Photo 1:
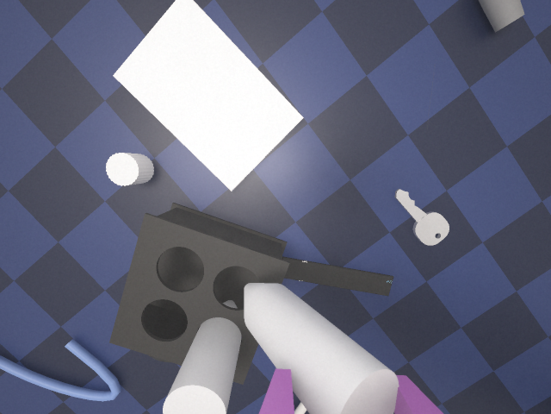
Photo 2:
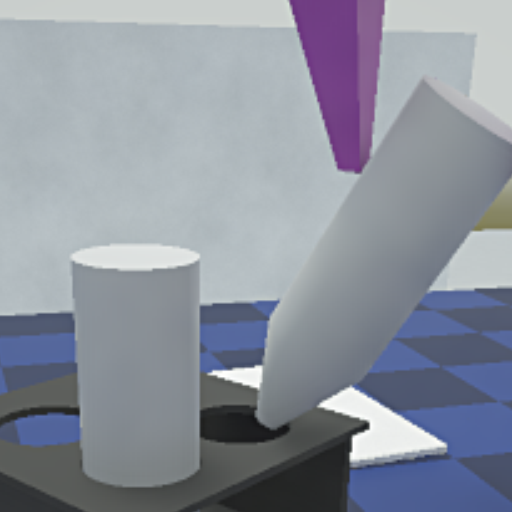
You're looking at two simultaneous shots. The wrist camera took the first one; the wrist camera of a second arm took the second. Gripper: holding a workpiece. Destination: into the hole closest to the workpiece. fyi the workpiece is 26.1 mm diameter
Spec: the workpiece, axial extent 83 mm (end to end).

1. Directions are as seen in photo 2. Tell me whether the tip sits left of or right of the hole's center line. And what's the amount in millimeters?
7.3 mm right
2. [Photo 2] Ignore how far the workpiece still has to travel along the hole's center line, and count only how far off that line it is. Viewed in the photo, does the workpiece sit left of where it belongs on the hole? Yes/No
No
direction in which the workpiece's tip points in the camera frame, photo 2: [-0.48, 0.69, 0.54]
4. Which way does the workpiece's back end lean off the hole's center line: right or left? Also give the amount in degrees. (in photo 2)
28° right
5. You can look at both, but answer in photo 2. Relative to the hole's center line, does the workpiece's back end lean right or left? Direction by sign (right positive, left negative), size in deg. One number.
28
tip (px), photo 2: (267, 419)
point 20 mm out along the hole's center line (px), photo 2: (239, 346)
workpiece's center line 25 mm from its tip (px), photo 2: (320, 341)
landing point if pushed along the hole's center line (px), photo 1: (249, 287)
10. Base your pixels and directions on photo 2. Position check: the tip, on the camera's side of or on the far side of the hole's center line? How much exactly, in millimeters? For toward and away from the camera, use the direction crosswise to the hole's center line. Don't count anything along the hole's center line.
1.6 mm to the camera's side
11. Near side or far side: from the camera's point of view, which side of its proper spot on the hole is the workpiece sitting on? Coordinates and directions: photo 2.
Near side
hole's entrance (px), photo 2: (238, 423)
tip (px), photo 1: (249, 288)
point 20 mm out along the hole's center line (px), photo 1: (230, 308)
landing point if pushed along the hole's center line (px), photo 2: (267, 426)
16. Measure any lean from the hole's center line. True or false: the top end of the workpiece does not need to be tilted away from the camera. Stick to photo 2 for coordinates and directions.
False
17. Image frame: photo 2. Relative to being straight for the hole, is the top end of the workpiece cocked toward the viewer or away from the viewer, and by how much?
Toward the viewer, 12°
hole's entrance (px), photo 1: (236, 288)
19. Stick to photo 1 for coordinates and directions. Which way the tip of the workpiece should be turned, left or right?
It should be turned to the right.
